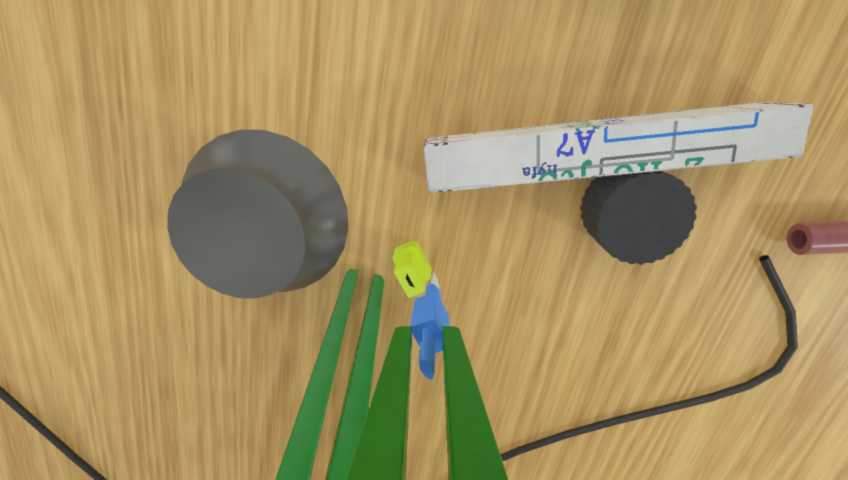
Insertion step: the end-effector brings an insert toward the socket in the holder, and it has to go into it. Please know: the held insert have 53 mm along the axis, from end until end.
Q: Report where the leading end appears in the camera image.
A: [435, 276]
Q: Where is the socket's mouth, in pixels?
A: [409, 281]
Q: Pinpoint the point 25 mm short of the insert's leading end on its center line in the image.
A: [431, 312]
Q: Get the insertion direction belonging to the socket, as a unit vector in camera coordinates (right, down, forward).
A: [0.04, -0.37, 0.93]
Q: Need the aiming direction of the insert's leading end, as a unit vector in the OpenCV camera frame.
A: [0.06, -0.41, 0.91]
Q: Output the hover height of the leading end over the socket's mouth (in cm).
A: 0.35
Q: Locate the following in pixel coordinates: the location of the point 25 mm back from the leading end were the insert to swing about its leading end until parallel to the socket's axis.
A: [433, 309]
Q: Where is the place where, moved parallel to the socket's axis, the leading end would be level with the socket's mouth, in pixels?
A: [435, 272]
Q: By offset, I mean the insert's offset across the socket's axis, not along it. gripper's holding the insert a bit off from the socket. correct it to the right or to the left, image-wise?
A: to the left
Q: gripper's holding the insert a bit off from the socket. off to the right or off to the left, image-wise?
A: to the right
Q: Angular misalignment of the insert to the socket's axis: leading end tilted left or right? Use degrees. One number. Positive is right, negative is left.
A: 1.1
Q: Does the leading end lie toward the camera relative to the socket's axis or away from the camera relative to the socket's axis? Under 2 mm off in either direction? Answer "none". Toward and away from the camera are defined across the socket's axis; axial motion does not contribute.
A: toward
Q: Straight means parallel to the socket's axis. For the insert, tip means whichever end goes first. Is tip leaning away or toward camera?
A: toward
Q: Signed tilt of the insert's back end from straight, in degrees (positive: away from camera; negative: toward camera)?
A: +2.5°
